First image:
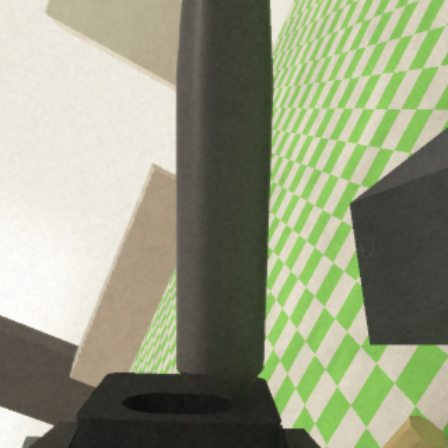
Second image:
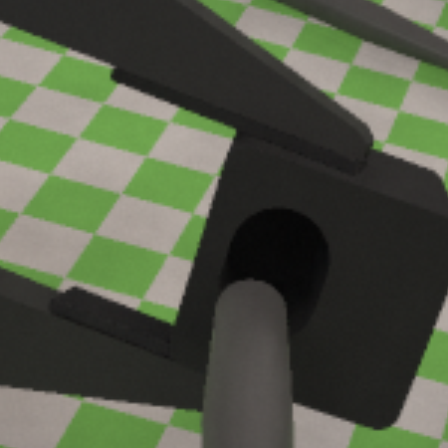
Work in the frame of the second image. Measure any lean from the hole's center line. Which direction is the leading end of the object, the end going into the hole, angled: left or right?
left

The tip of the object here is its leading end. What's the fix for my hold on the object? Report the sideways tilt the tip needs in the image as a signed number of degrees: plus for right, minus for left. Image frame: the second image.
2°

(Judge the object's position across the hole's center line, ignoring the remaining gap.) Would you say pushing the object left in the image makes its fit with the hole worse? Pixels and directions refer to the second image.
Yes

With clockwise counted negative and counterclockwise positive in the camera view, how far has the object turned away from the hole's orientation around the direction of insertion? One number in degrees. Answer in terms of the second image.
+18°

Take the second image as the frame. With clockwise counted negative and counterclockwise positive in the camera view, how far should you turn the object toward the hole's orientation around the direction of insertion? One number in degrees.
-18°

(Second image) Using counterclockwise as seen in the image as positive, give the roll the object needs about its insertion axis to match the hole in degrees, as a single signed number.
-18

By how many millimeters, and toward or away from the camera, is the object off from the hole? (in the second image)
7.3 mm away from the camera.
